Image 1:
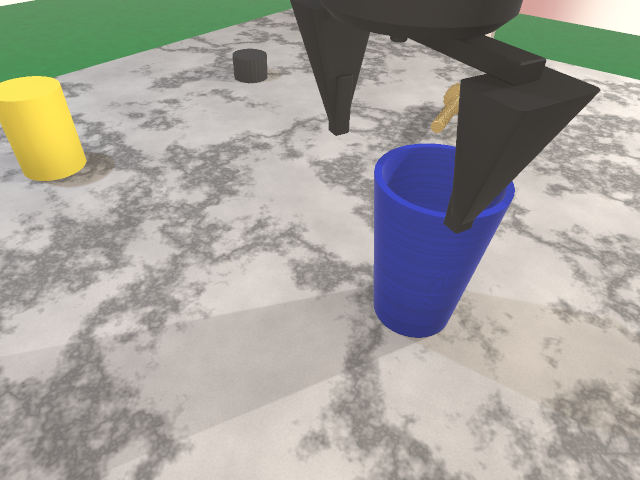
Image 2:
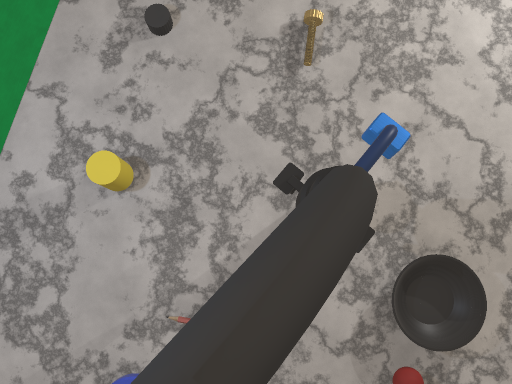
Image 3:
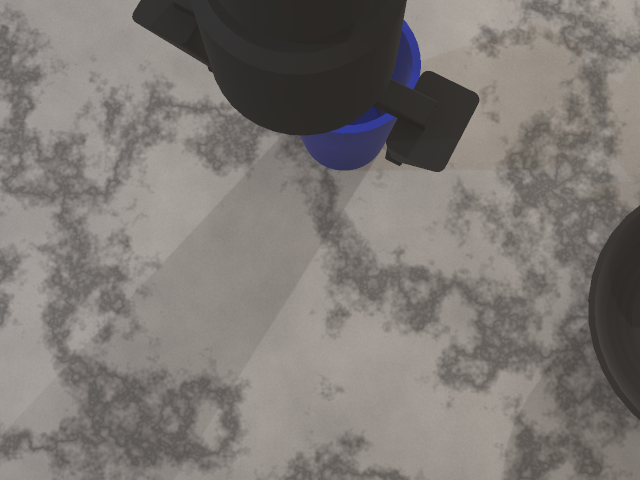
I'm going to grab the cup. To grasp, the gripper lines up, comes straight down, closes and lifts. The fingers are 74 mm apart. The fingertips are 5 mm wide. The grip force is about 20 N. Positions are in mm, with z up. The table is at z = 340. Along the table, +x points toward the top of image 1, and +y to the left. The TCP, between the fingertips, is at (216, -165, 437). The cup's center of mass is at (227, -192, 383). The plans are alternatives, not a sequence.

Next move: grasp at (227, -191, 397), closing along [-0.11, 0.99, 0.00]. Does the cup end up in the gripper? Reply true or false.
true

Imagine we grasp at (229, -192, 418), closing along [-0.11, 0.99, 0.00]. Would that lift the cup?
Yes.

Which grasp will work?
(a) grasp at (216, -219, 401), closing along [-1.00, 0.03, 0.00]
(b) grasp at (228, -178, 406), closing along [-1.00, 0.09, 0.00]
(b)

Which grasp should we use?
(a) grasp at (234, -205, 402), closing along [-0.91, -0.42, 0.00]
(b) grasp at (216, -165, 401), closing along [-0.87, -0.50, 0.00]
(a)

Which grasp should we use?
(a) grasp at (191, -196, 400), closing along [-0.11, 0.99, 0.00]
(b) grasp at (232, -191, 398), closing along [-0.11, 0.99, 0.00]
(b)

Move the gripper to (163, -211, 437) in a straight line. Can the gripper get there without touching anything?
Yes.
